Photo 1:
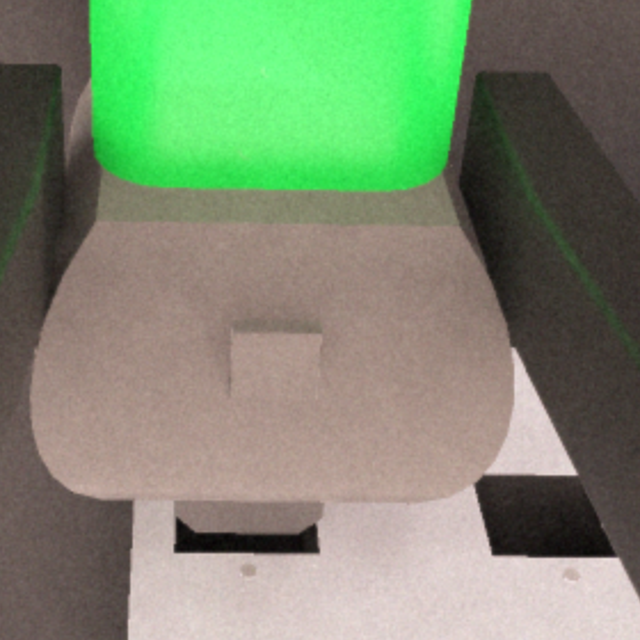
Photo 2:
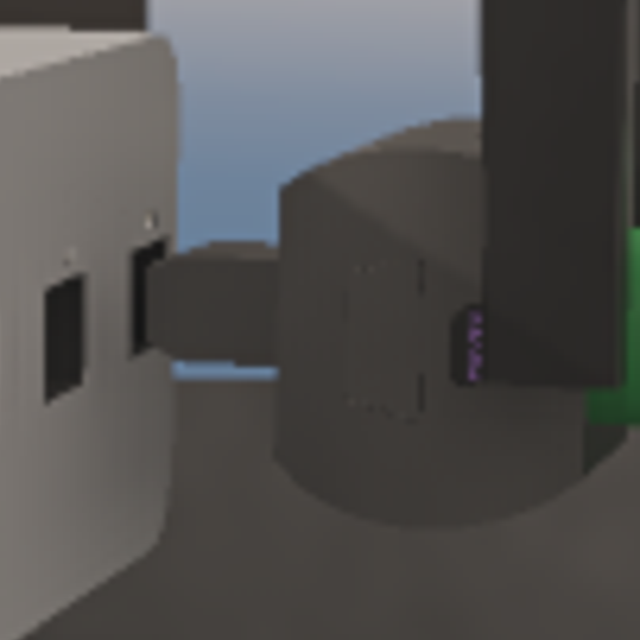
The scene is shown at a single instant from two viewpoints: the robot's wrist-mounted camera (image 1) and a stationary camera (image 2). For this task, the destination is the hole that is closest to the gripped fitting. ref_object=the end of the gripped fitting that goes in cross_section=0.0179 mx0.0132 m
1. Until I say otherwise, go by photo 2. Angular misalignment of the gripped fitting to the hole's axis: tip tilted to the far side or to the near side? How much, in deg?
0°

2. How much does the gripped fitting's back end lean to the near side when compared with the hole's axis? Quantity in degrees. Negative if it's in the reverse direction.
0

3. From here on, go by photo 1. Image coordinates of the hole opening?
(245, 510)

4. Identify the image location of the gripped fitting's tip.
(245, 503)

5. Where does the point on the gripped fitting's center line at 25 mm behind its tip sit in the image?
(254, 356)

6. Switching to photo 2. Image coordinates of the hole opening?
(148, 297)

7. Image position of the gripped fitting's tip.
(158, 297)

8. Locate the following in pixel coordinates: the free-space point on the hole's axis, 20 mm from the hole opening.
(306, 306)

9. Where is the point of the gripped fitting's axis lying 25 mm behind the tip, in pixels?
(356, 309)

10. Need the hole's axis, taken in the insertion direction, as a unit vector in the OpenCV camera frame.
[-0.96, -0.03, 0.28]

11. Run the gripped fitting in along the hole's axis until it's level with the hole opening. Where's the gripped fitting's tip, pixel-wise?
(148, 297)

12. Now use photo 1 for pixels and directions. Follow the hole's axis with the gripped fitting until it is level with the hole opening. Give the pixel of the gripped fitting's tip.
(245, 510)
